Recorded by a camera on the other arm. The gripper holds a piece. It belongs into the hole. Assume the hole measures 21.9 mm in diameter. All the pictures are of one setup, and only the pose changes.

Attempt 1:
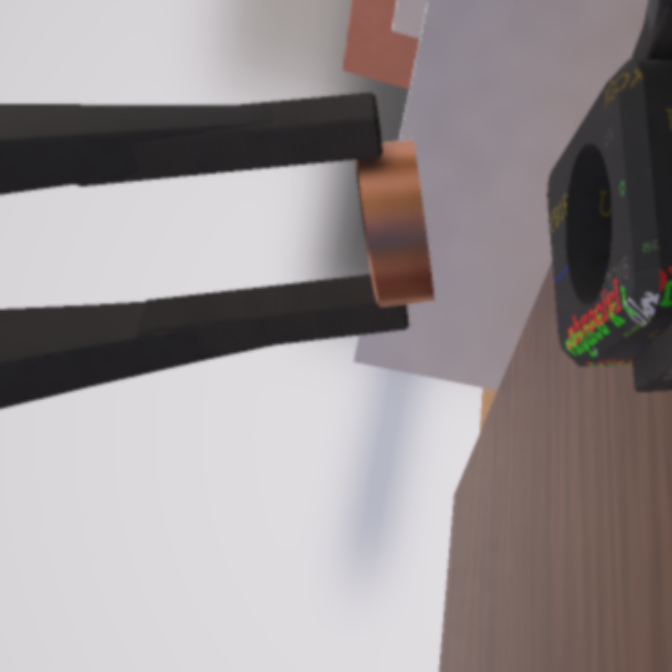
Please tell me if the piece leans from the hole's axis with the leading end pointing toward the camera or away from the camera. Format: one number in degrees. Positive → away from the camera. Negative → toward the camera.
-6
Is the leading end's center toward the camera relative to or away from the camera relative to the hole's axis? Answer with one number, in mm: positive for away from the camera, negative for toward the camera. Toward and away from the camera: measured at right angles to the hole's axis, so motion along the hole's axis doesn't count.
0.0
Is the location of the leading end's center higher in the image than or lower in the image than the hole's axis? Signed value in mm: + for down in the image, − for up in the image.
-0.5
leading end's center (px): (424, 221)
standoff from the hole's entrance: 22.5 mm

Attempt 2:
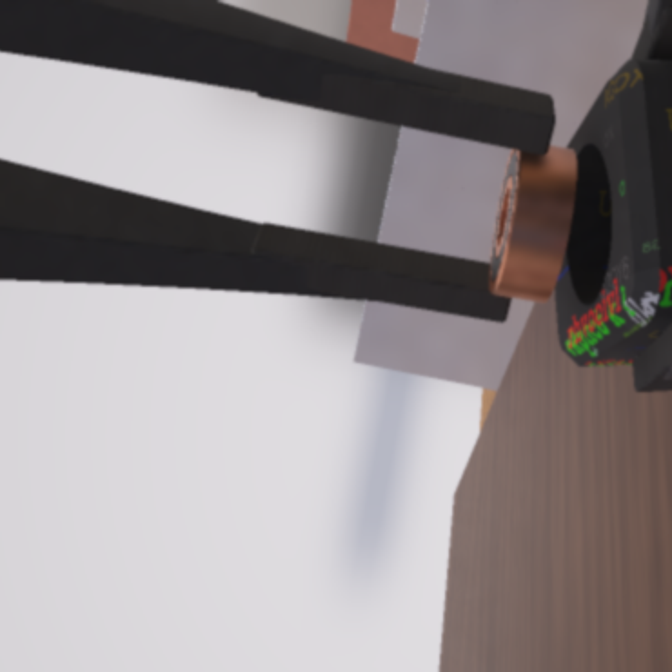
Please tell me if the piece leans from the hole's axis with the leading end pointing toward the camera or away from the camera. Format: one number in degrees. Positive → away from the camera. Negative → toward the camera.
-6
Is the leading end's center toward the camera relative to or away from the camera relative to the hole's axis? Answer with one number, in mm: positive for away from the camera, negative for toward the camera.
-0.3
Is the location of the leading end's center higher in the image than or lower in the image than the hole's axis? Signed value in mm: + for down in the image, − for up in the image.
0.2
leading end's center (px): (556, 227)
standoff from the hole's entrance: 4.4 mm

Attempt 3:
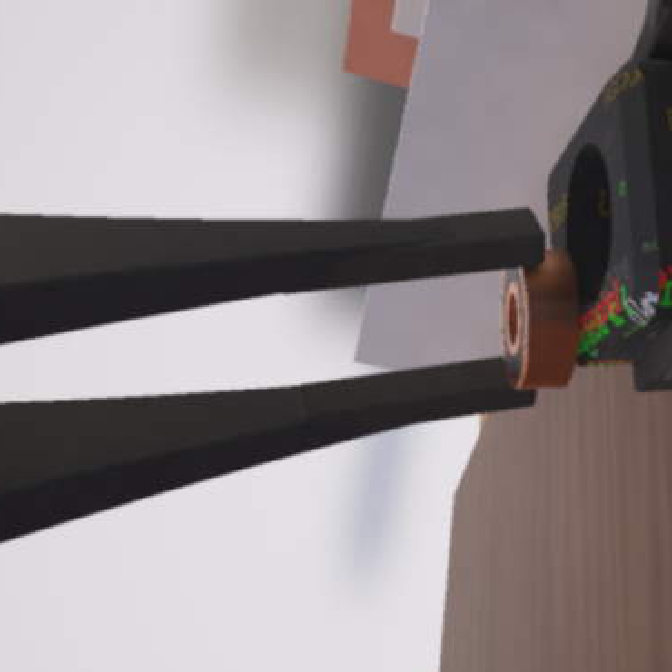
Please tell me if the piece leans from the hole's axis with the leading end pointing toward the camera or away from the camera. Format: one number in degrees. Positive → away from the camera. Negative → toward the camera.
-2
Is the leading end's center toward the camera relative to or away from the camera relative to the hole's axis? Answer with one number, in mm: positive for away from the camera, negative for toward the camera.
10.1
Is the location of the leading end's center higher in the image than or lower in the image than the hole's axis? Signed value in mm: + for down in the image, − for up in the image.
13.2
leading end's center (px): (561, 319)
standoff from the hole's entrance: 1.0 mm

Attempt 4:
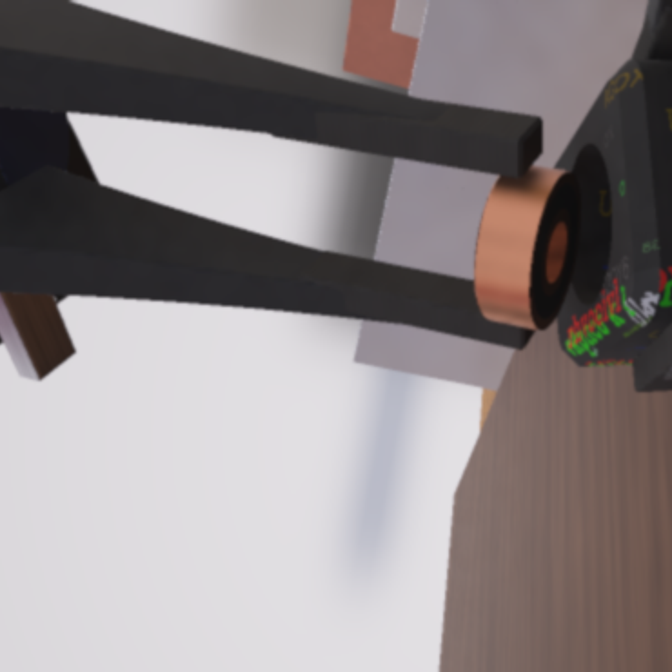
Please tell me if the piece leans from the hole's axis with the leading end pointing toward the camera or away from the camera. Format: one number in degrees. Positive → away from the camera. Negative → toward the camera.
-32
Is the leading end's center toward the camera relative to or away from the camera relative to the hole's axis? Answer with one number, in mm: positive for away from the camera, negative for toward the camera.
-5.7
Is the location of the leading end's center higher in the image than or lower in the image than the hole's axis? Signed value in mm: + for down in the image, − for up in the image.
3.5
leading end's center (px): (556, 252)
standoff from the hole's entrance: 5.9 mm

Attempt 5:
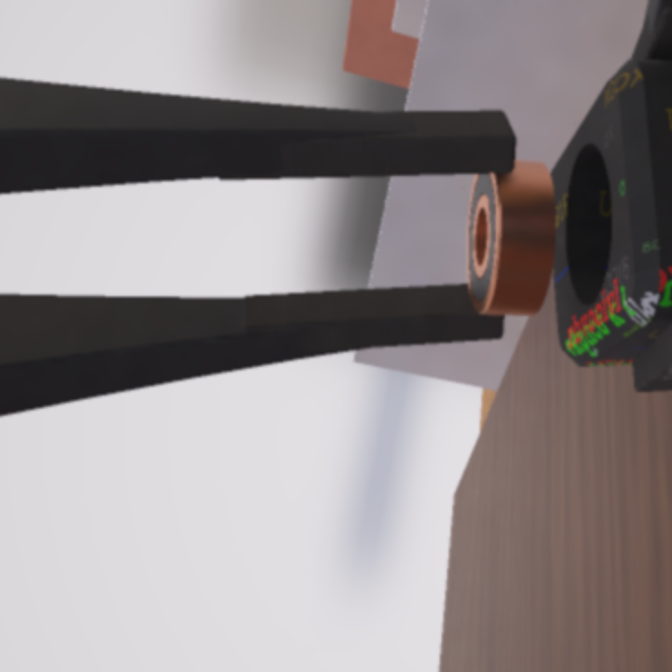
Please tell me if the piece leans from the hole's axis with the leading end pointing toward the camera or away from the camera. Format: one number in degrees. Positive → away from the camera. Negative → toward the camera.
1
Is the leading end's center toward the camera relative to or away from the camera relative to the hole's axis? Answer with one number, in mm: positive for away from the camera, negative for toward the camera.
1.0
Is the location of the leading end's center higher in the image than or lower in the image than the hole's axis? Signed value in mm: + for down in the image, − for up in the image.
1.9
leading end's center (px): (534, 240)
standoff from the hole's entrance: 7.3 mm

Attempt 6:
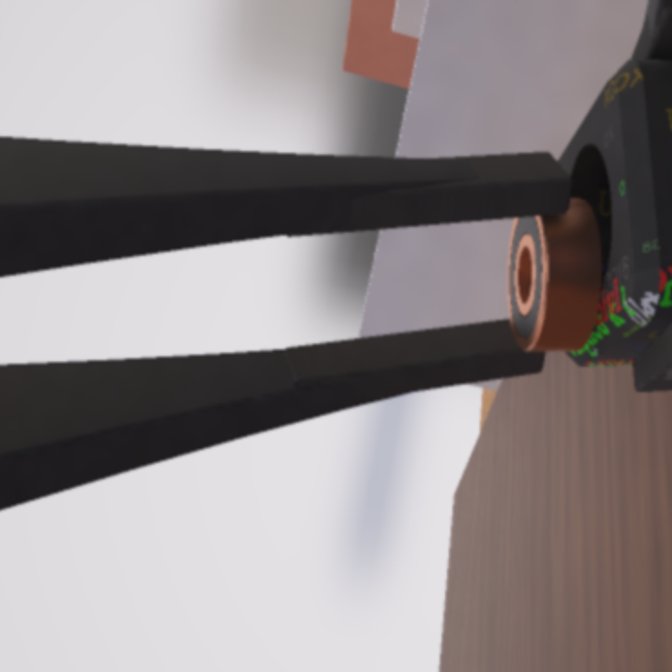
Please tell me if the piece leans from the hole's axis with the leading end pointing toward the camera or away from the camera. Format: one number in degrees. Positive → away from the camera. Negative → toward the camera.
1
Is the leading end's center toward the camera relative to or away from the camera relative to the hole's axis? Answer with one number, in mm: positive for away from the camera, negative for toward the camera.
0.2
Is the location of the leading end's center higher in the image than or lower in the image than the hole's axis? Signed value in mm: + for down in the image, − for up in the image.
6.9
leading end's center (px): (576, 276)
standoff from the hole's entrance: 1.4 mm

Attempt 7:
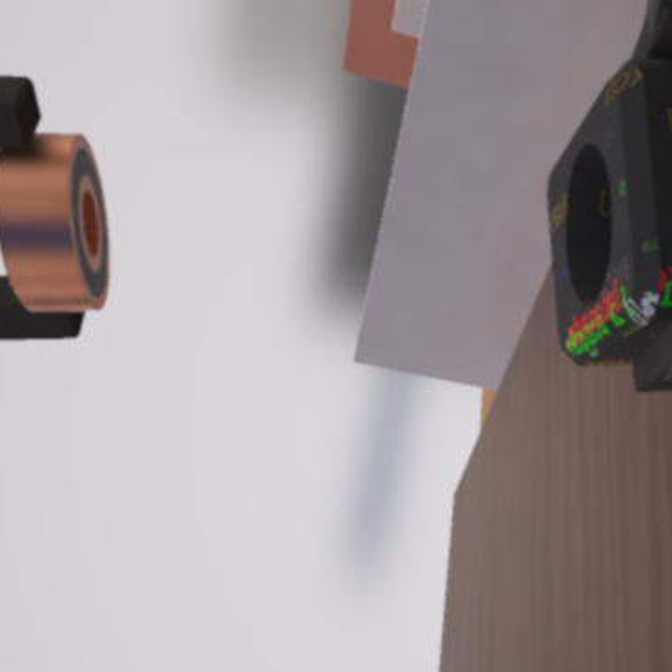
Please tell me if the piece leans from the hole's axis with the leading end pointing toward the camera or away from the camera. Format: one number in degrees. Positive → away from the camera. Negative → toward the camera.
0
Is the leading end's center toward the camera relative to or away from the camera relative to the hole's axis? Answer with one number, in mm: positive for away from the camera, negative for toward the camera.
0.0
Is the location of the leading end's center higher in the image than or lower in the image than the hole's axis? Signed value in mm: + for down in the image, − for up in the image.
0.0
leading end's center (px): (90, 224)
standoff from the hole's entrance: 62.9 mm

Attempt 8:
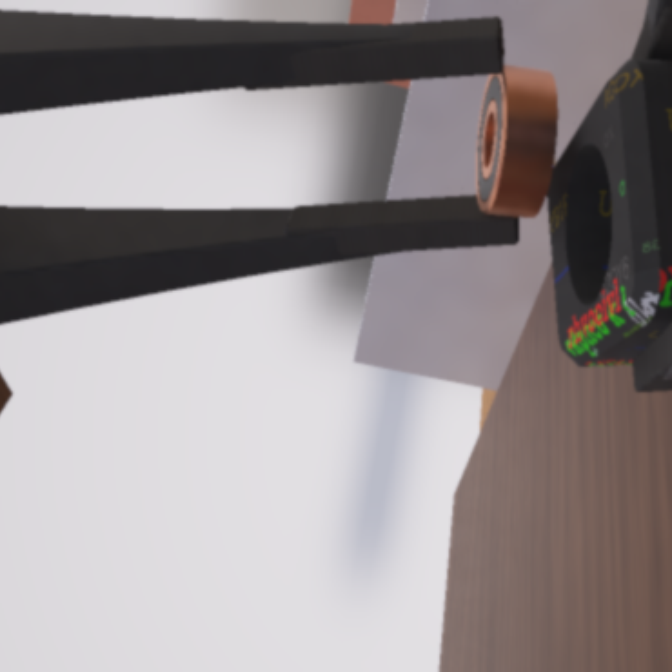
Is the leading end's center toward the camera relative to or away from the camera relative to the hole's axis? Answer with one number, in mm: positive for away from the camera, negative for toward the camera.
13.2
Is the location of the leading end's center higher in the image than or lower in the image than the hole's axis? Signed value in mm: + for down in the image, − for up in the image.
-10.9
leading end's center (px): (538, 146)
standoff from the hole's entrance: 3.7 mm
